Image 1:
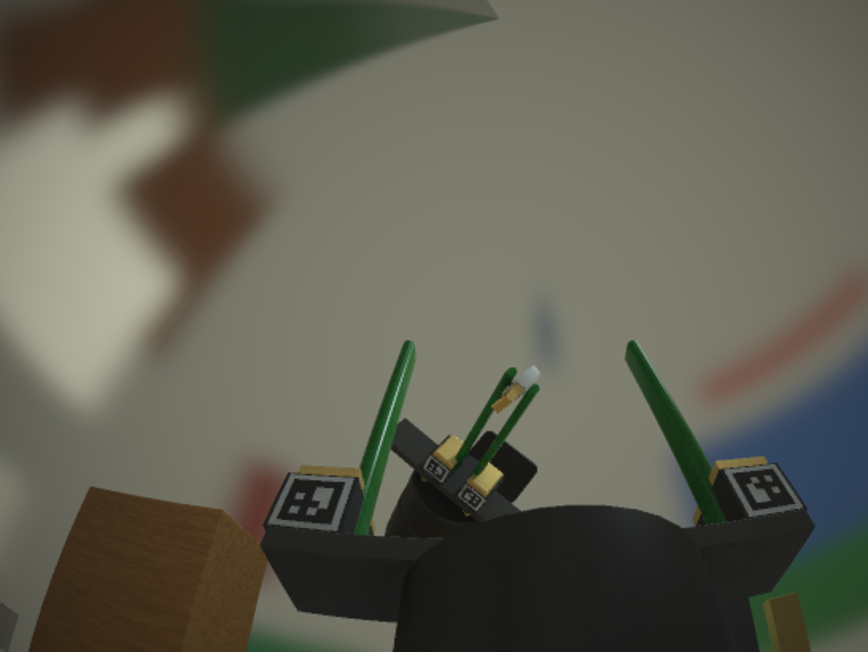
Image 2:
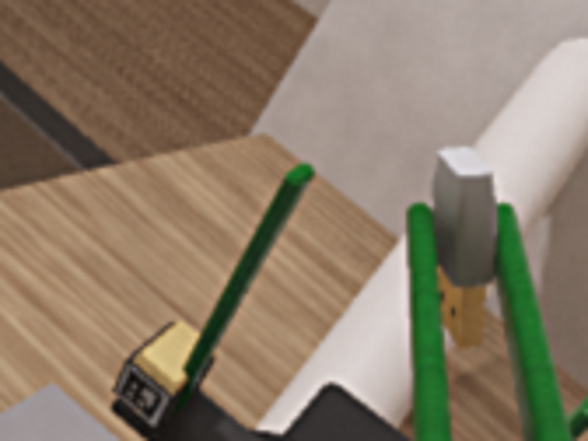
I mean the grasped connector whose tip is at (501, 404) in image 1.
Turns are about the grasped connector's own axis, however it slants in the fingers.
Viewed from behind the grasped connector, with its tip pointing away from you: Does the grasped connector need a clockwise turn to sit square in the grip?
yes
